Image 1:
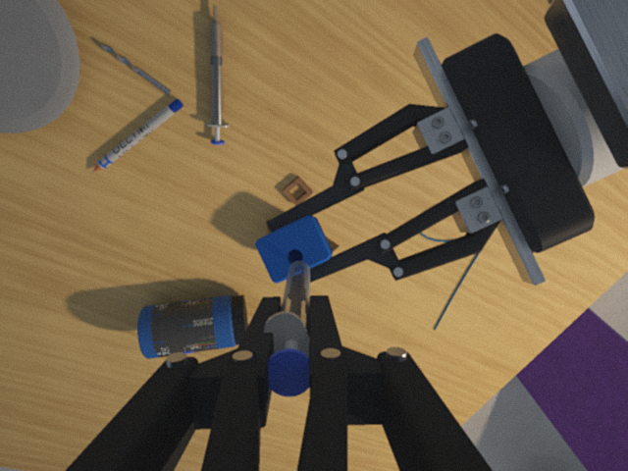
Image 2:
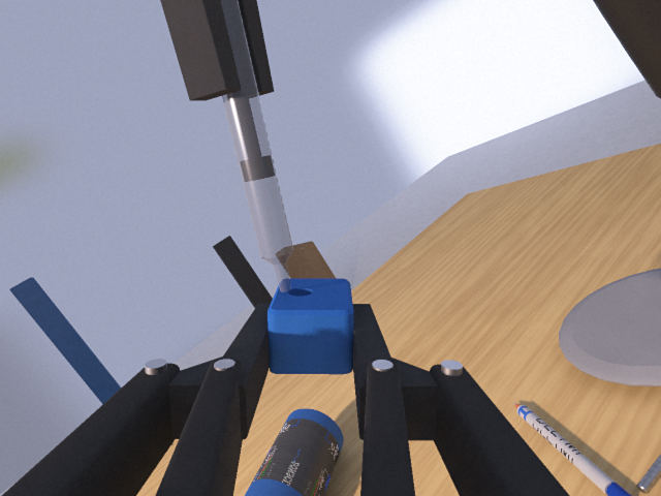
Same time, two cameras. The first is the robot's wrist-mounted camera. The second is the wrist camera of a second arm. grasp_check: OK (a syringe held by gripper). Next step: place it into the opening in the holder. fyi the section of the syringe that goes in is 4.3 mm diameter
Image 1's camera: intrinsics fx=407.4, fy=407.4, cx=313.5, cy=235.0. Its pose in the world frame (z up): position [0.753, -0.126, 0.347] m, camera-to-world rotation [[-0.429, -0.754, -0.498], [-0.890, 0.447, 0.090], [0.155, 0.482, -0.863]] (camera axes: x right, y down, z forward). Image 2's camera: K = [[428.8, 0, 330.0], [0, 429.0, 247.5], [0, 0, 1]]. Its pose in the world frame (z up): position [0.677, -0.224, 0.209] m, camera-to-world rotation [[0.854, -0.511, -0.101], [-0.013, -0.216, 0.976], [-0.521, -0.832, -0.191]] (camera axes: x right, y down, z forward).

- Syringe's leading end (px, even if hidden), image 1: (300, 264)
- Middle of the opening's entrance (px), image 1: (295, 257)
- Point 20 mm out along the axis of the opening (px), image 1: (288, 260)
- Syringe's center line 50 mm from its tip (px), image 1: (296, 299)
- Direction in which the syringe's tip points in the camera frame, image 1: [-0.01, -0.19, 0.98]
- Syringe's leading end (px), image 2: (286, 290)
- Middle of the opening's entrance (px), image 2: (300, 291)
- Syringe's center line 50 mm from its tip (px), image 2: (247, 126)
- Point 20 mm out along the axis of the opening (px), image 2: (299, 229)
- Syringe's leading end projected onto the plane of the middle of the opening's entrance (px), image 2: (286, 292)
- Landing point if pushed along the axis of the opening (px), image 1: (300, 264)

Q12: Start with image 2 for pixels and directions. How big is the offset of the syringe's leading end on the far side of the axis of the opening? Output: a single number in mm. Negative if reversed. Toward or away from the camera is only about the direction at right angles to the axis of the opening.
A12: -0.4

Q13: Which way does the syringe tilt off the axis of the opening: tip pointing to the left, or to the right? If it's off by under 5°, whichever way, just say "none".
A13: Right

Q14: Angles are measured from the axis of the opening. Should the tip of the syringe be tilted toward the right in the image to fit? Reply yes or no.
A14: no
